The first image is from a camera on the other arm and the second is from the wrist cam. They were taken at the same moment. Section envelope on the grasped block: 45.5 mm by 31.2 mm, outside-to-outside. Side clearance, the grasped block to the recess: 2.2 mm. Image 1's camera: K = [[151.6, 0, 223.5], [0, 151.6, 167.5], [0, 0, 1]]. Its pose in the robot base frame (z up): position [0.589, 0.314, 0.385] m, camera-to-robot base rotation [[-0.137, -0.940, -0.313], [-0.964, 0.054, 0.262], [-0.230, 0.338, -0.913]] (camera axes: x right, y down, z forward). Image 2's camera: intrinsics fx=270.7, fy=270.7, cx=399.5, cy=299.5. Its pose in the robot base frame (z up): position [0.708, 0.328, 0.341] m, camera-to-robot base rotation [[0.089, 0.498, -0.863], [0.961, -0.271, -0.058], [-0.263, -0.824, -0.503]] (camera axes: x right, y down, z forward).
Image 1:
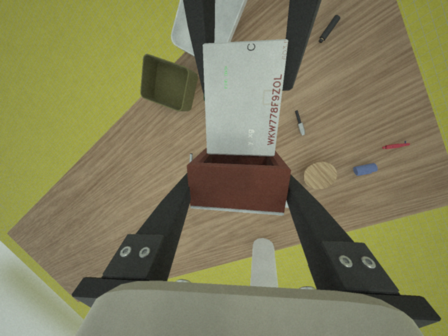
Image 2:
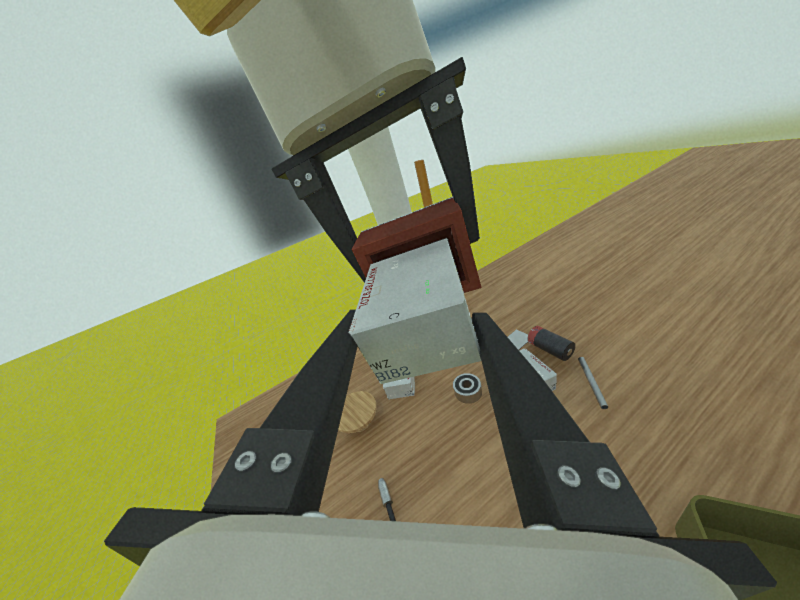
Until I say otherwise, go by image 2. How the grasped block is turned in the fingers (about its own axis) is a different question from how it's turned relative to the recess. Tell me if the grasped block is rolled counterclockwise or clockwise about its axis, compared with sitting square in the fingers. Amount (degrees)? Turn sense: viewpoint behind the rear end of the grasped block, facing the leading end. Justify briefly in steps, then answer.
Across its leading end, its midline runs from [382, 285] to [452, 262]
Square in the fingers, that would run from [379, 273] to [454, 275]
So it's rolled about 21° counterclockwise
So: 21° counterclockwise
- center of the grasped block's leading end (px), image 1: [240, 150]
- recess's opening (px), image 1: [238, 156]
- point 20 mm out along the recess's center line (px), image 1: [239, 130]
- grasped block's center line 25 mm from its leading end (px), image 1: [241, 116]
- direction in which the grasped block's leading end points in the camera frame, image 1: [0.00, 0.94, 0.34]
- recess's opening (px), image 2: [418, 269]
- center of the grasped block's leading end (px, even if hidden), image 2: [416, 274]
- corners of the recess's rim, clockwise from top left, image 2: [369, 257], [450, 228], [466, 281], [391, 304]
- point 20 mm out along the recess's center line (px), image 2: [419, 285]
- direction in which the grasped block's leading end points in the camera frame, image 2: [0.05, -0.53, 0.84]
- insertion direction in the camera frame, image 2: [0.05, -0.53, 0.84]
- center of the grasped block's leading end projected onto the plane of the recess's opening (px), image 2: [416, 270]
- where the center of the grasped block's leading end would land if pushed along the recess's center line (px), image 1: [240, 156]

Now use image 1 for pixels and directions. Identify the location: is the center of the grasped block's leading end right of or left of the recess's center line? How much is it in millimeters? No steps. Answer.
1.4 mm right

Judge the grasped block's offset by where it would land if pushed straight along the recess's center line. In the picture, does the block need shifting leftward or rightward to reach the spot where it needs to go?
It needs shifting leftward.
